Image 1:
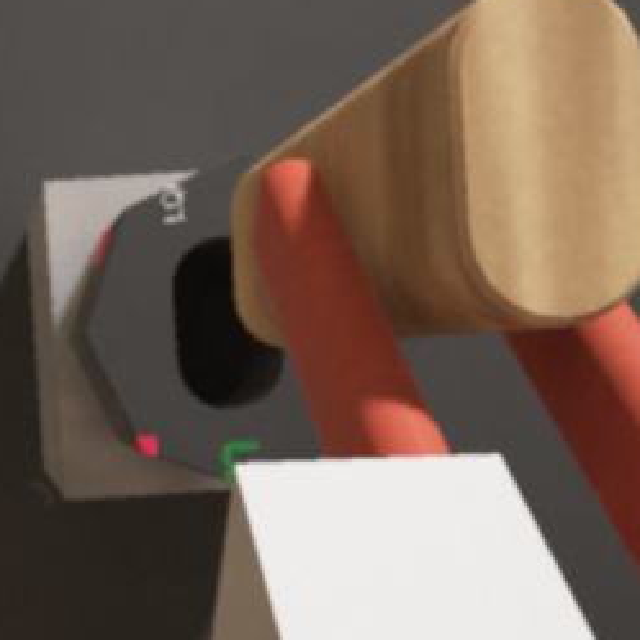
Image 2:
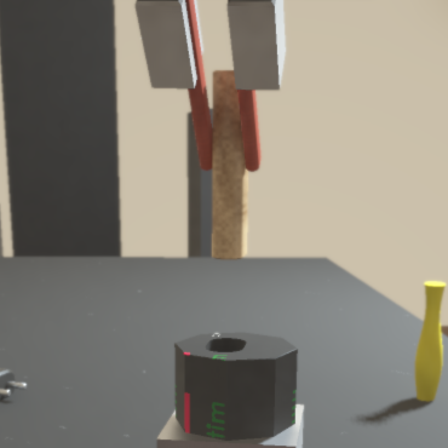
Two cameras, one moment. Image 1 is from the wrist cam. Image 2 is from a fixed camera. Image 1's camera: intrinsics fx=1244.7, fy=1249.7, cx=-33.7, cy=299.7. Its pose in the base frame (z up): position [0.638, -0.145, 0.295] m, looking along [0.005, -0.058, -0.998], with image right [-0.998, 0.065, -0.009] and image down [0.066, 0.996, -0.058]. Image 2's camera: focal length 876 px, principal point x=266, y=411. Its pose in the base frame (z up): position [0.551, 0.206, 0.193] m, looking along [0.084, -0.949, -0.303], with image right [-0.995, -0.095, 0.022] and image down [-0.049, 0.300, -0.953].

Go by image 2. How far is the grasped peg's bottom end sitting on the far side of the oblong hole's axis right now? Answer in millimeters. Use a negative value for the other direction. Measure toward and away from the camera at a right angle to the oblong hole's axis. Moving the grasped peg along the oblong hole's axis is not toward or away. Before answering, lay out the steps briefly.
Tip at x=229, y=256, oblong hole at x=225, y=344
Gap along the axis ≈ 36.1 mm
Pushed straight in, it lands at x=229, y=341
Its miss has a component of 3.8 px farther from the camera
Scale that way ≈ 0.54 px/mm
Offset = 3.8 / 0.54 = 7.0 mm
So: +7.0
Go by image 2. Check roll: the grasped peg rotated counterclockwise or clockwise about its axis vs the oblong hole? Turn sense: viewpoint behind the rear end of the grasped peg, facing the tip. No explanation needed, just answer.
Clockwise
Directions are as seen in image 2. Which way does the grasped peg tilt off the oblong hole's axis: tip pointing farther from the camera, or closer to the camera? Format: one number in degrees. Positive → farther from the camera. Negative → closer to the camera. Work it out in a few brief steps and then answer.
If it were straight, the grasped peg would be seen about 82° from end-on
It's seen about 82° from end-on
Its rear end leans 82 - 82 = 0°
So: 0
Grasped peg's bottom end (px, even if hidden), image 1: x=285, y=253
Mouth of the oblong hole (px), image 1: x=227, y=323
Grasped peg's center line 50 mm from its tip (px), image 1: x=435, y=194
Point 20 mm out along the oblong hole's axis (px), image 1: x=257, y=317
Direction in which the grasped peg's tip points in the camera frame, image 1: [0.01, 0.06, 1.00]
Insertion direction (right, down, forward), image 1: [0.01, 0.06, 1.00]
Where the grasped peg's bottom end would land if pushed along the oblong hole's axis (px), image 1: x=226, y=276
